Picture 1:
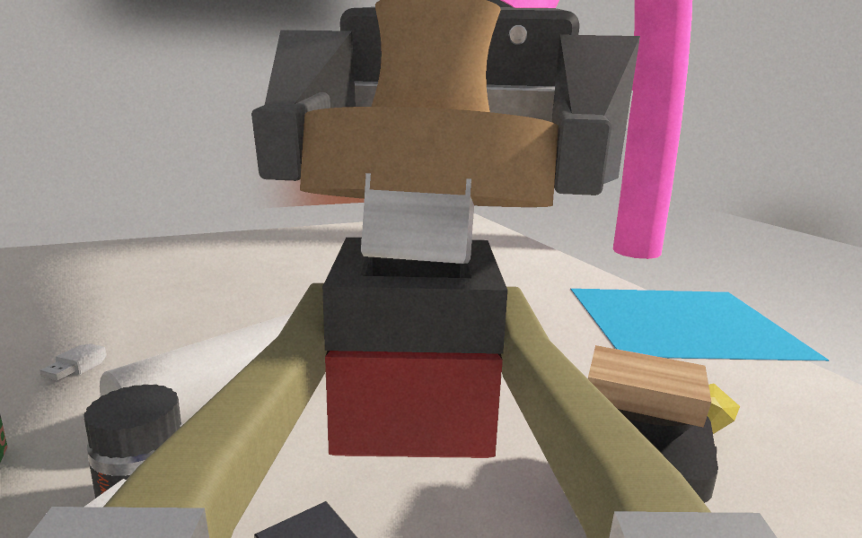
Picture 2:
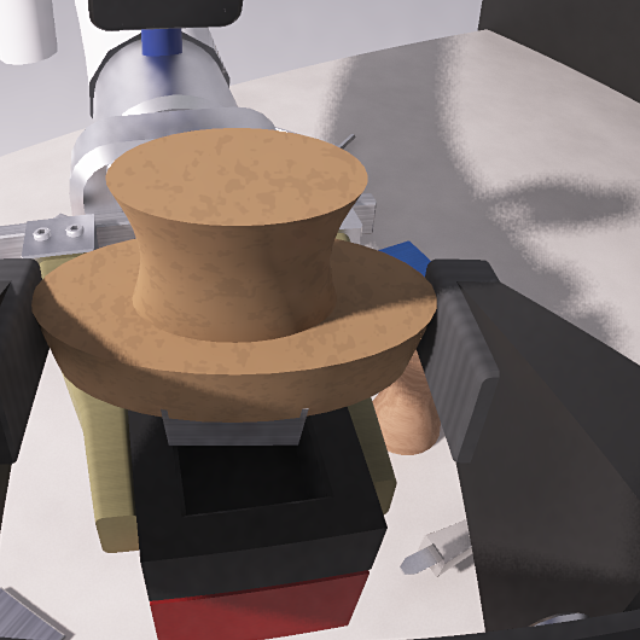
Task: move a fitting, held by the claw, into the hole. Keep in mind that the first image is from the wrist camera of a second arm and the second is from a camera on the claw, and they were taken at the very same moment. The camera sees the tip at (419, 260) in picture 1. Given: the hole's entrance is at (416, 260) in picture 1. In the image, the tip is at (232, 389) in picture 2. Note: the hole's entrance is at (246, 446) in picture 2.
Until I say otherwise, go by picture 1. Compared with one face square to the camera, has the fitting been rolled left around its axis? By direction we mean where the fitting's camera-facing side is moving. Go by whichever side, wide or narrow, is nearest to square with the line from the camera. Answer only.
Yes
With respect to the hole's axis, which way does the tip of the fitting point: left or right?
Left
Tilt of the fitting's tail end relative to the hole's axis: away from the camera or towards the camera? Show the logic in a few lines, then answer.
If it were straight, the fitting would be seen about 72° from end-on
It's seen about 90° from end-on
Its tail end leans 90 - 72 = 18° away from the camera, so its tip points towards the camera
Answer: Away
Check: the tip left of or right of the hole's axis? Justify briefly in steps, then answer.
Tip at (419, 260), hole at (416, 260)
Gap along the axis ≈ 3.0 mm
Pushed straight in, it lands at (419, 274)
Its miss has a component of 2.9 px right
Scale that way ≈ 4.74 px/mm
Offset = 2.9 / 4.74 = 0.6 mm
Answer: Right
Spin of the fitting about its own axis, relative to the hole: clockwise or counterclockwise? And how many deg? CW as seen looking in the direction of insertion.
8° clockwise
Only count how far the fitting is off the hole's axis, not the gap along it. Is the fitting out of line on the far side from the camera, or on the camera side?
On the camera side, 9.3 mm.
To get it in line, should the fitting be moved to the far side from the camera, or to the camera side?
To the far side from the camera, 9.3 mm.
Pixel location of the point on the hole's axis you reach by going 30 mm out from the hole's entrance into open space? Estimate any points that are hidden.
(419, 119)
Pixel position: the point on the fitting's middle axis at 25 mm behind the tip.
(428, 136)
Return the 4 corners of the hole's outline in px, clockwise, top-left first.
(372, 245), (461, 247), (467, 276), (364, 274)
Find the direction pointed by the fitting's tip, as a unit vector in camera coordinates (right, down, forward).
[-0.07, 1.00, 0.02]
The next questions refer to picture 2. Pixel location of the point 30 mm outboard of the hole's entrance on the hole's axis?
(252, 298)
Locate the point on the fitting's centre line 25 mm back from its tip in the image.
(234, 309)
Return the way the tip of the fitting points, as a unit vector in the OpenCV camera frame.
[0.01, 0.47, 0.88]
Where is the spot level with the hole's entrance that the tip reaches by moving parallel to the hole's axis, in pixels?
(232, 401)
